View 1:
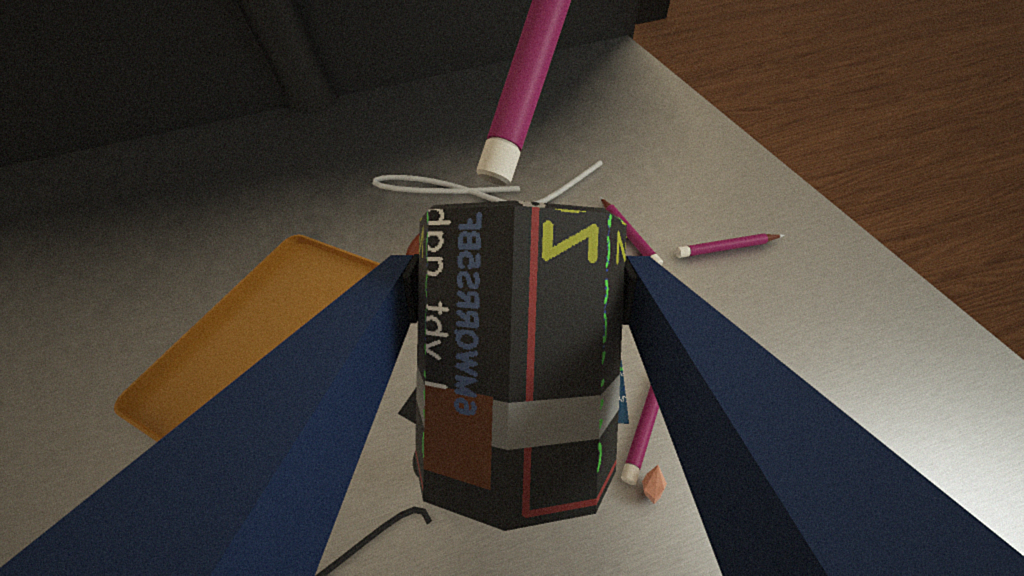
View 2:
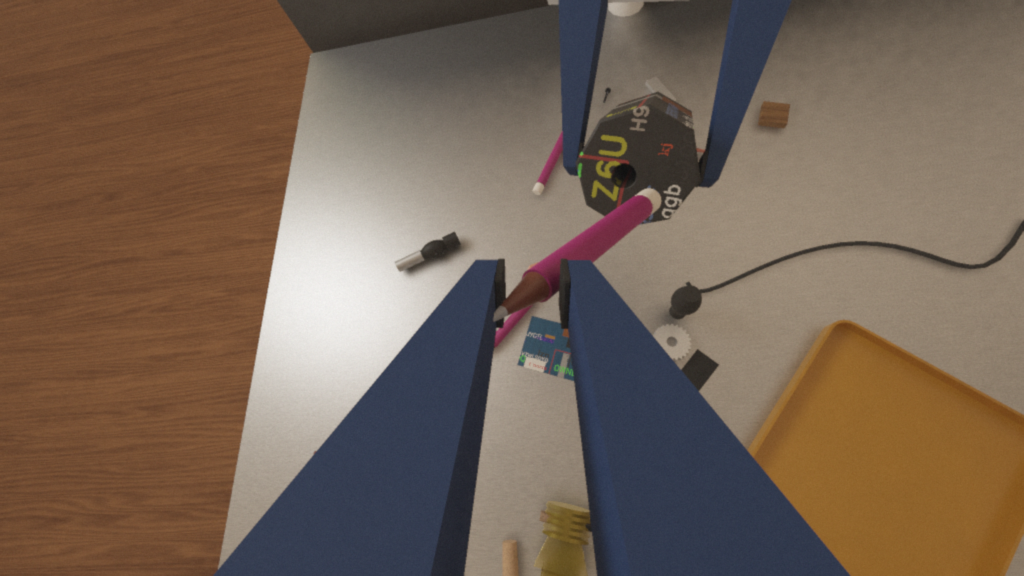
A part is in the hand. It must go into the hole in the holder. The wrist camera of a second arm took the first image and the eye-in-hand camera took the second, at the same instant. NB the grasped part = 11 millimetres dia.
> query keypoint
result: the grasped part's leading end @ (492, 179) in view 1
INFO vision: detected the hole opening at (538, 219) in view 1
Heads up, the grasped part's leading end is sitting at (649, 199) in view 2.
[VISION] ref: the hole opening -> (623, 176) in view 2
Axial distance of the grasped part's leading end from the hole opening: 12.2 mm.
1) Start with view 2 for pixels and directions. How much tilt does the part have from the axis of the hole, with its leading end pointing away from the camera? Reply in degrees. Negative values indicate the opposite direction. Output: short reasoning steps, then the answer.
Leading end at (649, 199)
50 mm back along its center line: (599, 238)
If it were straight, that would be at (639, 242)
The difference has a component of 10.0 px further from the camera
At about 2.59 px/mm, that's 10.0 / 2.59 = 3.9 mm
Its rear end leans asin(3.9 / 50) = 4° that way, so its leading end points nearer to the camera
Final answer: -4

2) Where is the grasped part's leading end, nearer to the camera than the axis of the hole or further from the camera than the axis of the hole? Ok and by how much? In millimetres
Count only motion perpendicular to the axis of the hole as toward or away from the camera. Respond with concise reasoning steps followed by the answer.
View 2: leading end at (649, 199), hole at (623, 176)
View 1: leading end at (492, 179), hole at (538, 219)
Let g be the gap along the axis, d the offset away from view 2's camera, and s the offset to the right in view 2
s ≈ 15.0 mm
In view 2 it looks 4.8 mm out along the axis: 0.26 g + 0.96 d - 0.13 s = 4.8
In view 1 it looks 11.5 mm out along the axis: 0.99 g - 0.12 d - 0.02 s = 11.5
Solving: g = 12.4 mm, d = 3.7 mm
Final answer: Further, 3.7 mm

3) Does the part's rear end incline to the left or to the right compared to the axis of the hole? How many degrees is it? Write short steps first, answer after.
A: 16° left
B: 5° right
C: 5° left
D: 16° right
Leading end at (649, 199)
50 mm back along its center line: (599, 238)
If it were straight, that would be at (639, 242)
The difference has a component of 39.4 px to the left
At about 2.83 px/mm, that's 39.4 / 2.83 = 13.9 mm
Its rear end leans asin(13.9 / 50) = 16° that way, so its leading end points to the right
Final answer: A
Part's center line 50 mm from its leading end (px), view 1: (544, 21)
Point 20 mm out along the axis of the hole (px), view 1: (541, 148)
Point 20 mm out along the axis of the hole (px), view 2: (617, 187)
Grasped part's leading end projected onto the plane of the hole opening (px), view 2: (651, 192)
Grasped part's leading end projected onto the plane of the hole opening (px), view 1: (491, 220)

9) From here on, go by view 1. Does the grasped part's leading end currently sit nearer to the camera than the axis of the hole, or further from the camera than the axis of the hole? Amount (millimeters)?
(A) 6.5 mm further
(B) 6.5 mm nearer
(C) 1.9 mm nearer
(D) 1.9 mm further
A

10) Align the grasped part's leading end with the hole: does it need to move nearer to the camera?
Yes
